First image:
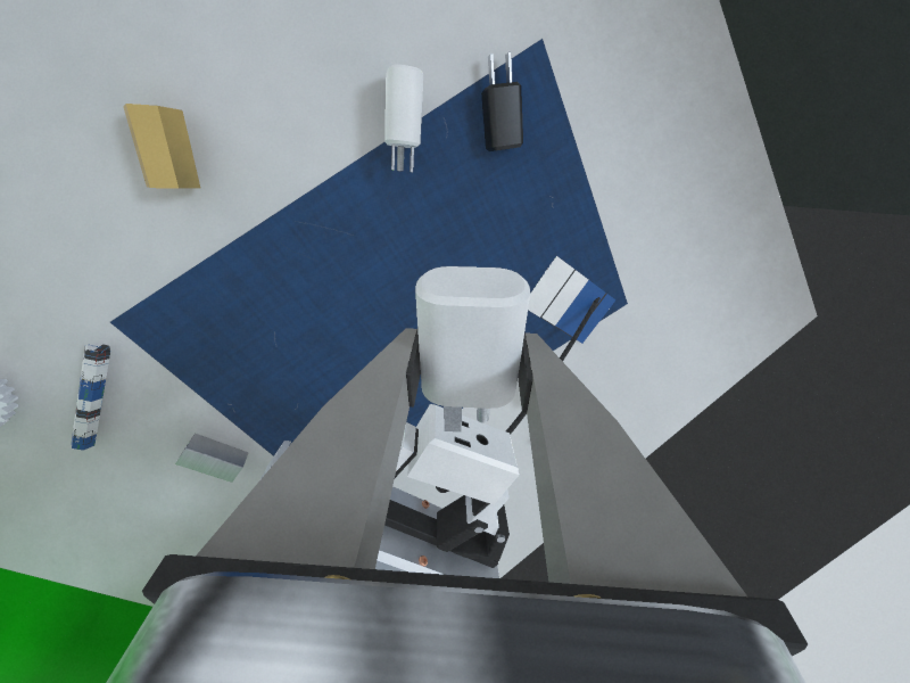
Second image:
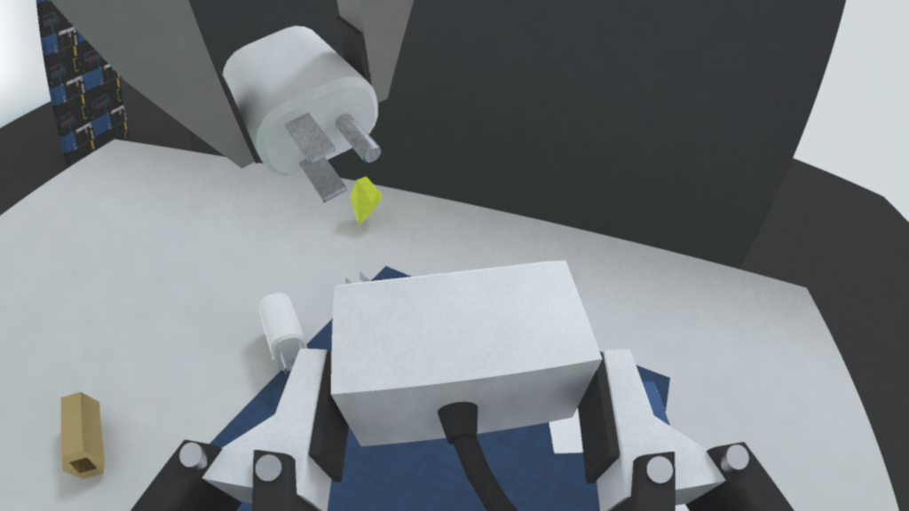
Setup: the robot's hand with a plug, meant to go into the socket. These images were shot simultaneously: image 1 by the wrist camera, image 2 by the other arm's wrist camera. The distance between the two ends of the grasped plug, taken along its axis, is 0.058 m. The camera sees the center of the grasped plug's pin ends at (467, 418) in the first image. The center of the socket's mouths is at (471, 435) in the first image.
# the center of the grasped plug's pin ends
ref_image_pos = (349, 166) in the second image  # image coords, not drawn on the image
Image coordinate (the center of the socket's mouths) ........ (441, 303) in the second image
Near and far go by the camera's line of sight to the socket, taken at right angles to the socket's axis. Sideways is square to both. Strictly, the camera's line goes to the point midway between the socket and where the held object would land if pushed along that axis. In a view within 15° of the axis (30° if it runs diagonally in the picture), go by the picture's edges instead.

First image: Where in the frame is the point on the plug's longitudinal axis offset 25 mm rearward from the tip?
(469, 368)
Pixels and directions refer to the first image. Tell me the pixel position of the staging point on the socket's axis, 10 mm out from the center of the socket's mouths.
(481, 421)
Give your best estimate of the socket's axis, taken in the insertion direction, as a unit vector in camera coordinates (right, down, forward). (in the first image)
[-0.46, 0.78, 0.42]
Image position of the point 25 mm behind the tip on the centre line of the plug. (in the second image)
(309, 113)
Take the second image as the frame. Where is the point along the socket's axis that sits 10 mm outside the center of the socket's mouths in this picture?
(436, 269)
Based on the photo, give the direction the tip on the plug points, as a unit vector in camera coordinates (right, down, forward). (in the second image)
[0.57, 0.67, -0.47]
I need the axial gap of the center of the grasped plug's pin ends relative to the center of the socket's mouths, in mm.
24
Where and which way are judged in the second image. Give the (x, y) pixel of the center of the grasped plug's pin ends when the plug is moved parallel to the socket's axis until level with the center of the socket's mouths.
(345, 244)
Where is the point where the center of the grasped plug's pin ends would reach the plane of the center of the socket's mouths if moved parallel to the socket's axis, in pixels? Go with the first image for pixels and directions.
(438, 459)
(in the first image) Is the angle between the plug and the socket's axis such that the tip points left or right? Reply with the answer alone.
right
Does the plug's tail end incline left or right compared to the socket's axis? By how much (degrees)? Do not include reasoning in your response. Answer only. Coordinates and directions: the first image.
21° left
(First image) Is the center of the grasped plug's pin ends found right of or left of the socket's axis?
left
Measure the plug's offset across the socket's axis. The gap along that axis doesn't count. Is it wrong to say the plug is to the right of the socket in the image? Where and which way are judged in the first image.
Yes
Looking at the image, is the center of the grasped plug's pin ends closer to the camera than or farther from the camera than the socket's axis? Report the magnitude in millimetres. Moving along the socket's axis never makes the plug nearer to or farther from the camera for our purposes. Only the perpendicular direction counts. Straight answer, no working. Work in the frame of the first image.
27 mm closer
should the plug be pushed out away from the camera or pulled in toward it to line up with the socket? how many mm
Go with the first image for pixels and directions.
pushed out away from the camera, 27 mm
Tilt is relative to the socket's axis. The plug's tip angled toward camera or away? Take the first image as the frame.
away
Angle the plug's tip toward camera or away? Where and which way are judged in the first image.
toward
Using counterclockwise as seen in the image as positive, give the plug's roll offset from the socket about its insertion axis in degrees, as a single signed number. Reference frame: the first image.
-4
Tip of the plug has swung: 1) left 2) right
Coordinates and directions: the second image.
2
